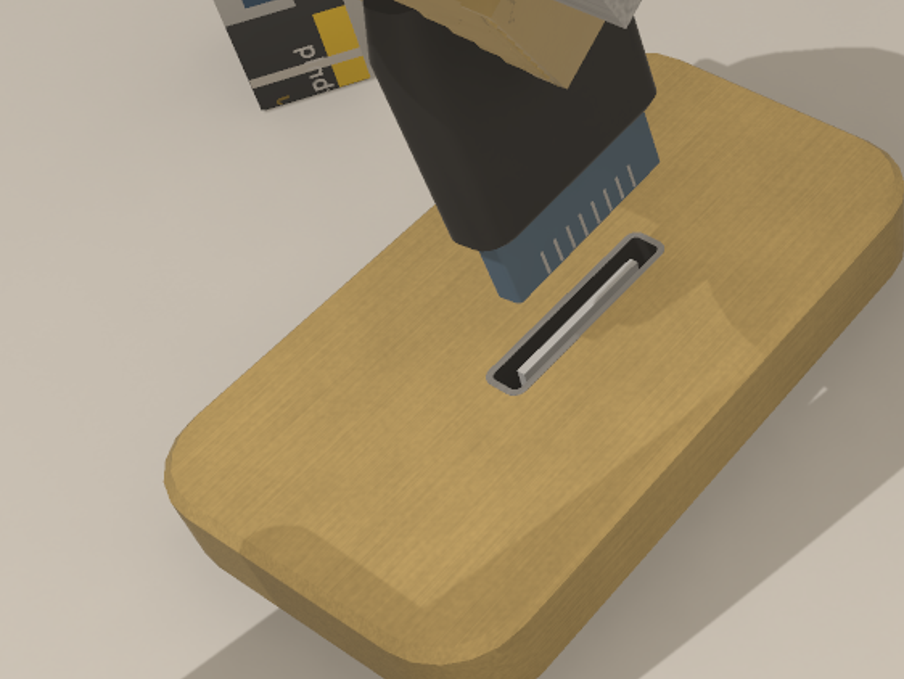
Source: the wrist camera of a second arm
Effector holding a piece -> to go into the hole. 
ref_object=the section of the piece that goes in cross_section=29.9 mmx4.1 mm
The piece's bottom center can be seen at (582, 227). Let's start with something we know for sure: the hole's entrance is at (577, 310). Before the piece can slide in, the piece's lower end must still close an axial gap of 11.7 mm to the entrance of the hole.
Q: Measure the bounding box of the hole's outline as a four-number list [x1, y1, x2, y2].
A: [490, 235, 660, 392]
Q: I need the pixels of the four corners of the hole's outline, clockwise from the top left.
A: (490, 377), (634, 235), (660, 248), (516, 392)
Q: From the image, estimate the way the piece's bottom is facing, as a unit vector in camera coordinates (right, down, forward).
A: [0.18, 0.63, 0.76]
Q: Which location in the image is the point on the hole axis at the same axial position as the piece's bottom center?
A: (561, 250)
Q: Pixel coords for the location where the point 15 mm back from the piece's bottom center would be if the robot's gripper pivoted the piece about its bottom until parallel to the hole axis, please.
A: (561, 139)
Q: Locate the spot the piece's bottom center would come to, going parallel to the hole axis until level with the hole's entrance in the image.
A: (596, 288)
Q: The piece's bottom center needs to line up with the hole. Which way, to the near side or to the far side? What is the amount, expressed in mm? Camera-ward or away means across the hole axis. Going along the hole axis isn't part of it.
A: 3.2 mm to the near side
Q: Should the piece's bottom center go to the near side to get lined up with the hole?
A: yes
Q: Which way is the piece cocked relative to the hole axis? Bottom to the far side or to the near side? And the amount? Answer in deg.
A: 6.2° to the near side
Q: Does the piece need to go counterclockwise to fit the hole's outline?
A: No
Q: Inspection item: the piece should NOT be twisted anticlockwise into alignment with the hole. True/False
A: True
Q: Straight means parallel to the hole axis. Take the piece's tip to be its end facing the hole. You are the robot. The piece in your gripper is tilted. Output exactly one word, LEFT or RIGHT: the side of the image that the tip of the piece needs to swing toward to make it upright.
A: LEFT
